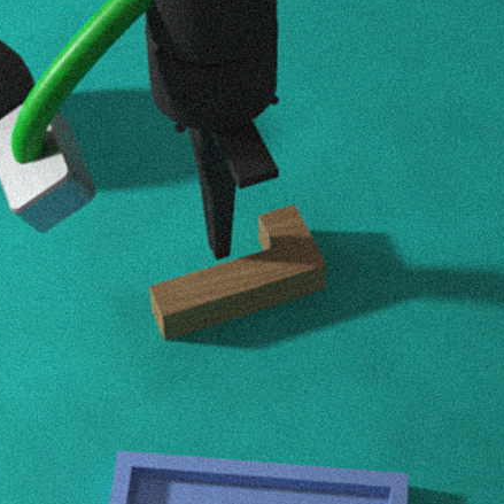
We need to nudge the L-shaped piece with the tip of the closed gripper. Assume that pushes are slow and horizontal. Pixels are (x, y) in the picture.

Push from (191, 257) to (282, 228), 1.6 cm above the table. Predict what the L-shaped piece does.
It slides, and turns clockwise by about 10° (seen from above).
